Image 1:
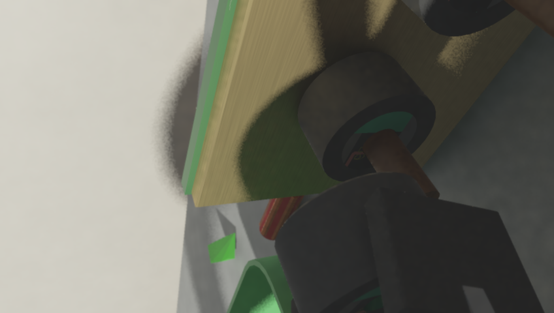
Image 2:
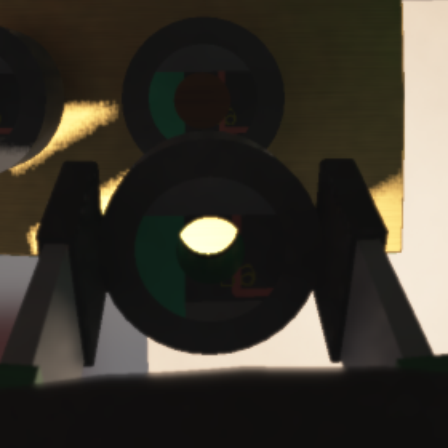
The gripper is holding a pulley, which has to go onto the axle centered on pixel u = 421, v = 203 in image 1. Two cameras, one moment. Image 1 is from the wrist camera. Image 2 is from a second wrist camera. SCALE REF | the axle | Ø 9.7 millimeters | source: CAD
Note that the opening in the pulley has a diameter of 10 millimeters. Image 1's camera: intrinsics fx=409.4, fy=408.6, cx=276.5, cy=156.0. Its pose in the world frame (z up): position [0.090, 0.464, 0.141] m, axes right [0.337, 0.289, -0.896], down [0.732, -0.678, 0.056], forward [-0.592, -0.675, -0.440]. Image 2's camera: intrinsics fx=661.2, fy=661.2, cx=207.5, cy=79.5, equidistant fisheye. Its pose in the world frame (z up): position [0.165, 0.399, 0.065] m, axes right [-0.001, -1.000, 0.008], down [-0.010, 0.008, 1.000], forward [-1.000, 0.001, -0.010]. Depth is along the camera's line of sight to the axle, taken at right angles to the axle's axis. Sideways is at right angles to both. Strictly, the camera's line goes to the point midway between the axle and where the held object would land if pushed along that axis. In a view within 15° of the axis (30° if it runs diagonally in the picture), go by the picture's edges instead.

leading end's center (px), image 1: (346, 218)
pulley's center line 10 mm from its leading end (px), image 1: (367, 260)
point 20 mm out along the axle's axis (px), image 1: (473, 280)
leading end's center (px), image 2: (208, 225)
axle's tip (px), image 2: (202, 100)
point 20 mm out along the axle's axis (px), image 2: (200, 103)
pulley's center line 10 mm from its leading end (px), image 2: (209, 238)
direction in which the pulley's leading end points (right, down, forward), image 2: [-0.02, 0.01, 1.00]
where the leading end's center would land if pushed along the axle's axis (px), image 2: (208, 224)
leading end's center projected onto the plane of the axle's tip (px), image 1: (345, 216)
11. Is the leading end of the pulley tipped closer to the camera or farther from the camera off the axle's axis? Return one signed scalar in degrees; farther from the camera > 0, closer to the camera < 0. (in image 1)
-0.8
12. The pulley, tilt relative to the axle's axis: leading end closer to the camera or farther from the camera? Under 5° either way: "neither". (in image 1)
neither
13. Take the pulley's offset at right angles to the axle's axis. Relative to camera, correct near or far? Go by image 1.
Far
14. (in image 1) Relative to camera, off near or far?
Near
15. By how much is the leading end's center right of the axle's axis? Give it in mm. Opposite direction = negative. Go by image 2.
+1.0
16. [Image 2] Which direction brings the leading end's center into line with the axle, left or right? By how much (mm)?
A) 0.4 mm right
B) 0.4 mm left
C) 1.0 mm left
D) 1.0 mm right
C
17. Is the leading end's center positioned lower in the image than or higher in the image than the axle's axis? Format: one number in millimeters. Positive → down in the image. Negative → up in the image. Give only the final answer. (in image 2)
+21.6
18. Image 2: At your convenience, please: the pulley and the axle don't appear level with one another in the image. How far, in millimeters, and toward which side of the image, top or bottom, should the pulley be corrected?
Toward the top, 21.6 mm
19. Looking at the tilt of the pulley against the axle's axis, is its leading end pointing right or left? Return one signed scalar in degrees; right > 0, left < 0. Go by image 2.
-1.2
